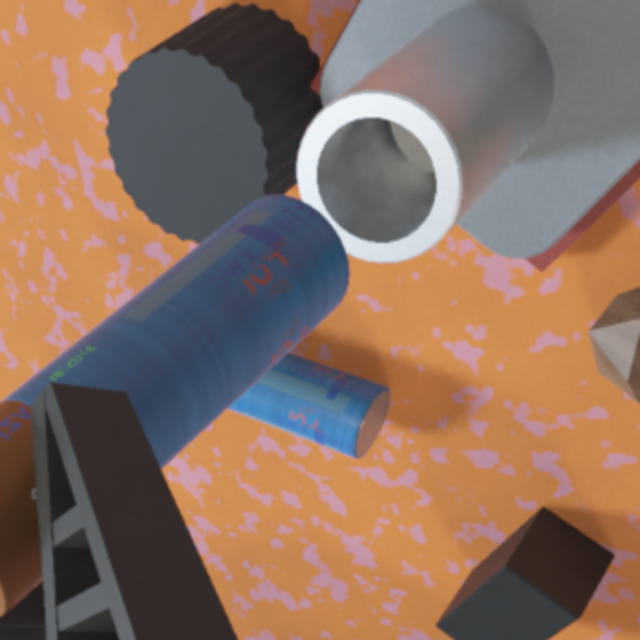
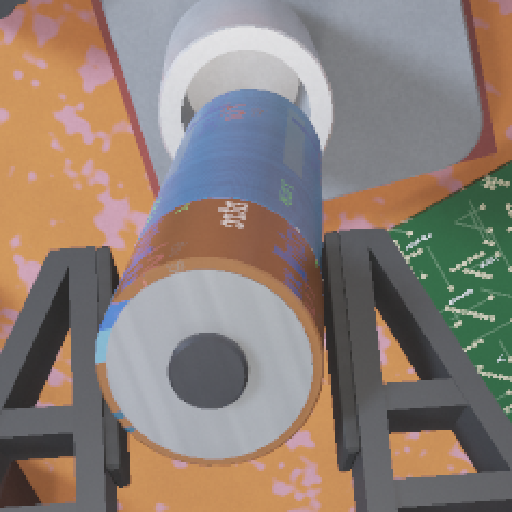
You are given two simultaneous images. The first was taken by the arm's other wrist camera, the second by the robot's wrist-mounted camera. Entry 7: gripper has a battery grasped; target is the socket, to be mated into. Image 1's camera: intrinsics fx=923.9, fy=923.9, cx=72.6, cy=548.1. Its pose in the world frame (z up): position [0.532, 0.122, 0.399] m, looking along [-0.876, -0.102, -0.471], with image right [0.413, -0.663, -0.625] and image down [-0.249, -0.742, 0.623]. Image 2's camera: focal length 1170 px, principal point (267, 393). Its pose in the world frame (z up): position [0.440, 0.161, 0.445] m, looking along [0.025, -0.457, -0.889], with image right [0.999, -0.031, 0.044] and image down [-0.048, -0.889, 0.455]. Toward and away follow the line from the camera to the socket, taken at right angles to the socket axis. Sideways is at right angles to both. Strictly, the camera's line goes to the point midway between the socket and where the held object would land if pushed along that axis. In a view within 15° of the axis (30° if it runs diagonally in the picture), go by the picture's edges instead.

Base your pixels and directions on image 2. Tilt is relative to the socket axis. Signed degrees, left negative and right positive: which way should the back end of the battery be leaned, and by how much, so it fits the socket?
+5°
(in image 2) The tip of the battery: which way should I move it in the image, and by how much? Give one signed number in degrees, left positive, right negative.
5°
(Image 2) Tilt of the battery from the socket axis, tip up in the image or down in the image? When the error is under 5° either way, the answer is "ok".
ok
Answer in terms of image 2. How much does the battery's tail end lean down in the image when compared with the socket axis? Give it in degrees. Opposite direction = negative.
-1
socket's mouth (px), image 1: (374, 182)
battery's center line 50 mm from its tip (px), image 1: (39, 473)
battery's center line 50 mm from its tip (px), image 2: (223, 299)
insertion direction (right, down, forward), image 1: [0.62, -0.62, 0.47]
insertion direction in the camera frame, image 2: [-0.04, -0.46, 0.89]
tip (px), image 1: (292, 257)
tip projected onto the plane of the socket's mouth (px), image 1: (373, 182)
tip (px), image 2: (251, 159)
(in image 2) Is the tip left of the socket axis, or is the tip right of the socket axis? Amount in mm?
0.0 mm
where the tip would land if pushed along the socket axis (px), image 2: (246, 115)
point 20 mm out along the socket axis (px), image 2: (250, 152)
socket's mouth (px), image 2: (246, 115)
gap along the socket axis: 23.6 mm
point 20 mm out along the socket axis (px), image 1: (305, 245)
